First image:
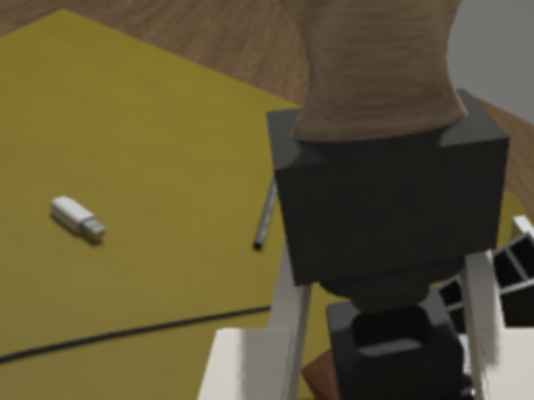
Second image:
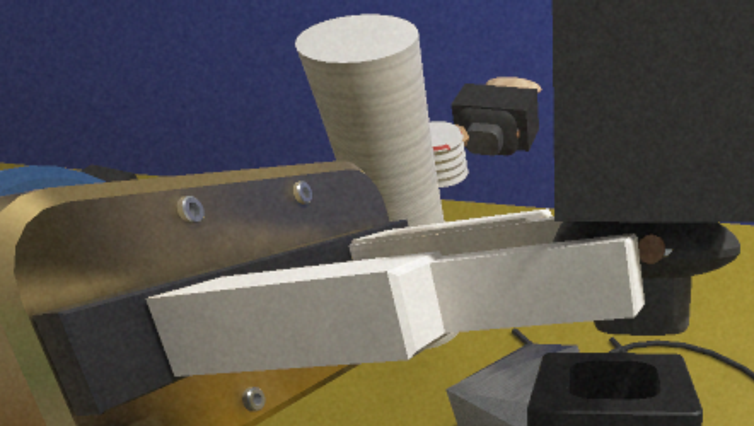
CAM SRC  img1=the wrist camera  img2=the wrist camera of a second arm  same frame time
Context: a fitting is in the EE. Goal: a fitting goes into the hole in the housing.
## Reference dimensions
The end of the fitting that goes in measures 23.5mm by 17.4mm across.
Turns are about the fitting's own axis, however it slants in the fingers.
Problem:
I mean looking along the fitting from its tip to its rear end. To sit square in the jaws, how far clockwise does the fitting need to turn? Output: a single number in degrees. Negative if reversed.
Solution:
-14
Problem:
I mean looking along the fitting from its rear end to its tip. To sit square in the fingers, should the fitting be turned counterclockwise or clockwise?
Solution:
clockwise
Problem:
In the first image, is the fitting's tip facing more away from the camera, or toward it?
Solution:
away
